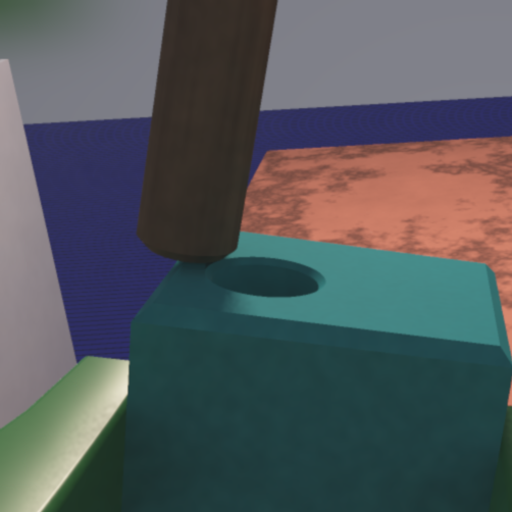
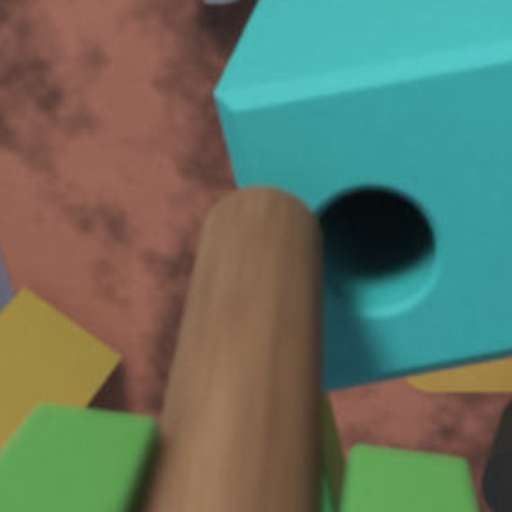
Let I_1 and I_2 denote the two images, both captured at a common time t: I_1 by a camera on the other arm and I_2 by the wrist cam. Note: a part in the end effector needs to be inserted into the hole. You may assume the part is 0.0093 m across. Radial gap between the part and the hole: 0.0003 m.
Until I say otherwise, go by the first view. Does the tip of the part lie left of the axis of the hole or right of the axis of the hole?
Left
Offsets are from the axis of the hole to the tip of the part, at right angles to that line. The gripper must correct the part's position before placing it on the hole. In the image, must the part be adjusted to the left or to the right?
To the right
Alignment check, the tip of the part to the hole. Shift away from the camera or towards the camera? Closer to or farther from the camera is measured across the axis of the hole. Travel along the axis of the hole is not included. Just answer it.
Towards
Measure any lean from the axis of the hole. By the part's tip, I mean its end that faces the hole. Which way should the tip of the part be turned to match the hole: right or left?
Right
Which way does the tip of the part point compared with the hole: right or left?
Left
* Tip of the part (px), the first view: (186, 249)
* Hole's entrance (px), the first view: (266, 276)
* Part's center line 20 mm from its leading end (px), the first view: (217, 38)
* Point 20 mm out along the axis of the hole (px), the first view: (286, 60)
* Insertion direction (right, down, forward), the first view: [-0.16, 0.94, 0.31]
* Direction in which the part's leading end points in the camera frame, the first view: [-0.22, 0.93, 0.28]
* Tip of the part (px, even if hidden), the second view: (262, 239)
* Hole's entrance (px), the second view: (372, 251)
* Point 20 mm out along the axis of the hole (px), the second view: (360, 351)
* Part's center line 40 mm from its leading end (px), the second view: (239, 454)
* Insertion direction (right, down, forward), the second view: [-0.09, -0.35, 0.93]
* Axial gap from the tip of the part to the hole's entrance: 1 mm
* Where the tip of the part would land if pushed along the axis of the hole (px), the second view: (263, 237)
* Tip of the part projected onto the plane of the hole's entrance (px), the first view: (185, 255)
